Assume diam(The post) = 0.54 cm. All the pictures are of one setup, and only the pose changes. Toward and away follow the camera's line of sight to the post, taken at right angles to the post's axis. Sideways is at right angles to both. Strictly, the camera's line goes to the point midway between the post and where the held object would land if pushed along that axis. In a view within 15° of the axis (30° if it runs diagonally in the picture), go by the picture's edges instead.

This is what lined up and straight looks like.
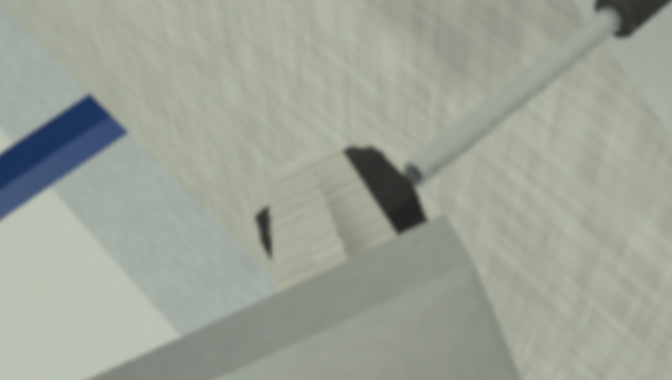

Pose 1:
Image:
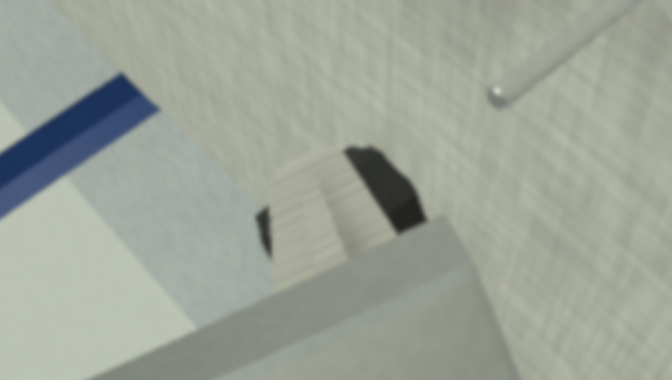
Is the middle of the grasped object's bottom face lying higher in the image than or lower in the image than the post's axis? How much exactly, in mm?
lower, 1.7 mm
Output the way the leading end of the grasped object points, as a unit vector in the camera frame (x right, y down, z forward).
[0.79, -0.57, 0.22]
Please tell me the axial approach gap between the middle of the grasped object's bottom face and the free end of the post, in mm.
29.0 mm

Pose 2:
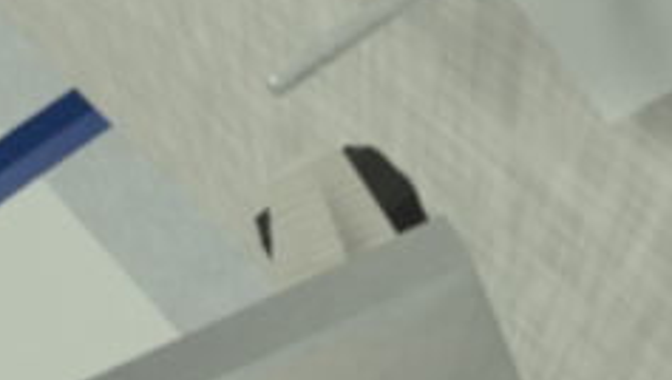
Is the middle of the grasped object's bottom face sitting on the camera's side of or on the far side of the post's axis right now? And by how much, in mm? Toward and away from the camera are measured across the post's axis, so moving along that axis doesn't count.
camera's side, 17.5 mm
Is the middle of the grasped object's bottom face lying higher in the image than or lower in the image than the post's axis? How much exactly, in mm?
lower, 27.8 mm
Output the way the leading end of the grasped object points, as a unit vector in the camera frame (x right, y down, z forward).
[0.78, -0.59, 0.22]
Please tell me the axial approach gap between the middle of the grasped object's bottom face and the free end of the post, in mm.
1.1 mm

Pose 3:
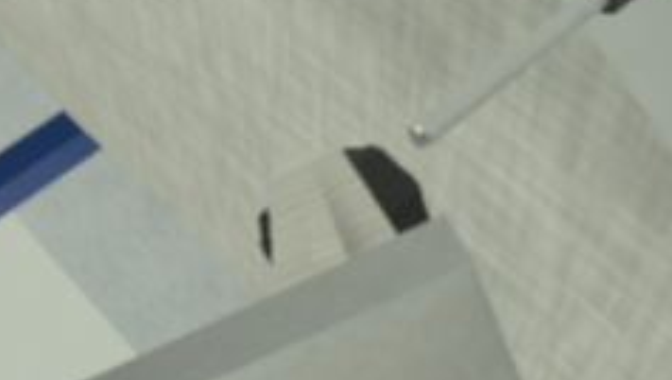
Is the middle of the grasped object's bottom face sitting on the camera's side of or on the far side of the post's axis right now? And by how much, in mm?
camera's side, 1.6 mm
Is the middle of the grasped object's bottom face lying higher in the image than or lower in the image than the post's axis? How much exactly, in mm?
lower, 4.6 mm
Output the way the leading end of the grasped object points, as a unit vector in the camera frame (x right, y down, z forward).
[0.75, -0.55, 0.36]
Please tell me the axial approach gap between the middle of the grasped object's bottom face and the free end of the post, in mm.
12.7 mm

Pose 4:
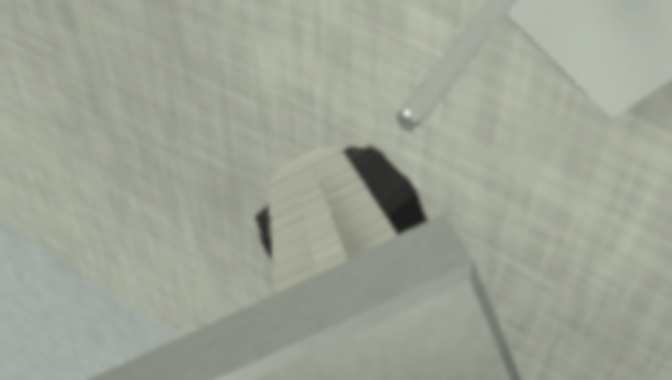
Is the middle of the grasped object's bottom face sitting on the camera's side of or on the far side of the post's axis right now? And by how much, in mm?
camera's side, 8.6 mm
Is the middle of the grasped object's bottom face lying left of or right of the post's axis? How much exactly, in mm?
right, 5.4 mm
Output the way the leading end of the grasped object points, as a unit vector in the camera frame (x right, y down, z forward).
[0.79, -0.57, 0.22]
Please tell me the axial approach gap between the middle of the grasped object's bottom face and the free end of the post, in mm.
21.2 mm

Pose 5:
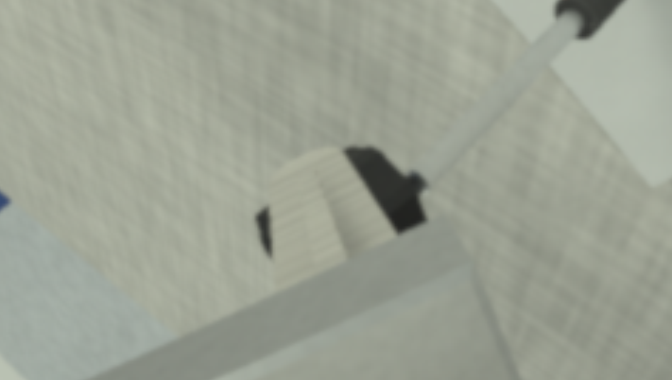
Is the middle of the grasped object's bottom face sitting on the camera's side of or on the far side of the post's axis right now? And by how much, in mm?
far side, 0.4 mm
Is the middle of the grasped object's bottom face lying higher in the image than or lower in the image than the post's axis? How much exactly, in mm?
higher, 2.1 mm
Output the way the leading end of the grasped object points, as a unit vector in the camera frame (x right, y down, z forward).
[0.79, -0.57, 0.22]
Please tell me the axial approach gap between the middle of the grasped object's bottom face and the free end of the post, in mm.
5.1 mm

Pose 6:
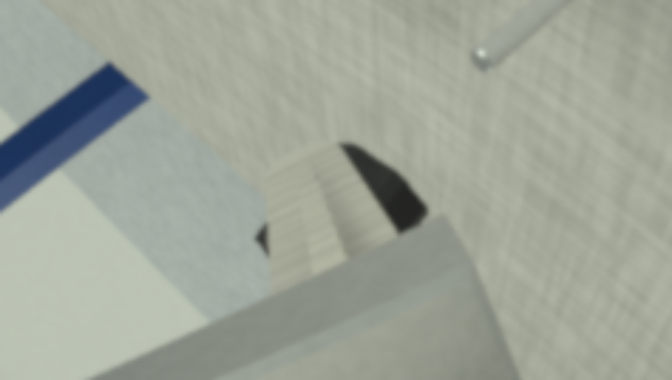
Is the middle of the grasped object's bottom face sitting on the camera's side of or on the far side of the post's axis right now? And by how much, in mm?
far side, 2.1 mm
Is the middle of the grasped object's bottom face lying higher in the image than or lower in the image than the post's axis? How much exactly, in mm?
lower, 4.2 mm
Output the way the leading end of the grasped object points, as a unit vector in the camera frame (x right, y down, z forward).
[0.63, -0.77, 0.11]
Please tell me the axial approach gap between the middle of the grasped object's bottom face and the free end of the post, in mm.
29.7 mm

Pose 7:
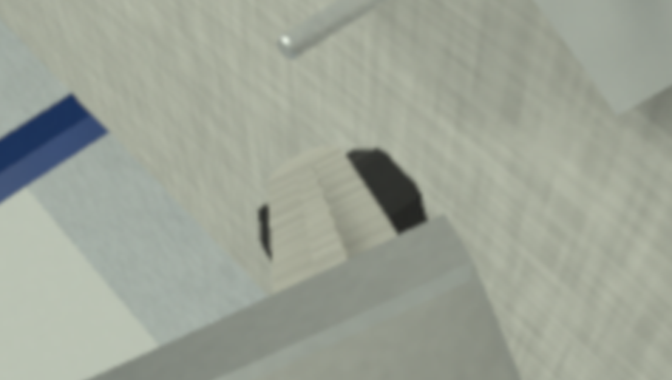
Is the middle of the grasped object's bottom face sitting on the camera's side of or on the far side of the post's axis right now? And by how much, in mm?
camera's side, 10.1 mm
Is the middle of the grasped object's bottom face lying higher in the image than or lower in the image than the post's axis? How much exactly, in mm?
lower, 33.1 mm
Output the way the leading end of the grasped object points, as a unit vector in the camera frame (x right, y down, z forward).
[0.81, -0.50, 0.30]
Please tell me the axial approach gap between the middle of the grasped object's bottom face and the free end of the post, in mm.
4.3 mm
